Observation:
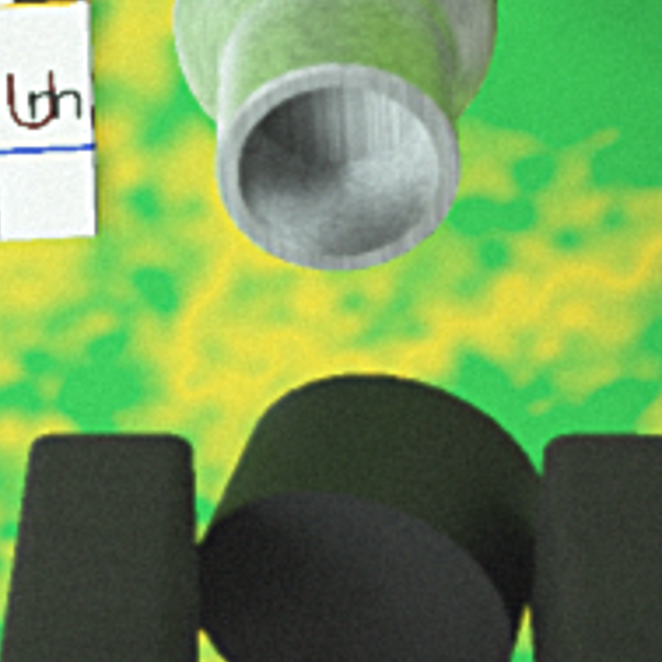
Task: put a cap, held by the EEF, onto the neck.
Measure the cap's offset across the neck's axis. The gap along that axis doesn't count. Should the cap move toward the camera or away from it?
toward
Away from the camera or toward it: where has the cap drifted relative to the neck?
Away from it
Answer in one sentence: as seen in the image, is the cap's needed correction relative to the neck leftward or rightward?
Its needed correction is leftward.
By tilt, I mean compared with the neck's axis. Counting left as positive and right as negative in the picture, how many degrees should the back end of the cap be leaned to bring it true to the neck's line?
-16.1°
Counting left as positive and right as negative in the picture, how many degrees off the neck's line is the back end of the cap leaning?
16.1°
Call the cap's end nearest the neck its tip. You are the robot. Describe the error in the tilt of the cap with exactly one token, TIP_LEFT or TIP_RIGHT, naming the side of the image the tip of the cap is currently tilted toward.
TIP_RIGHT
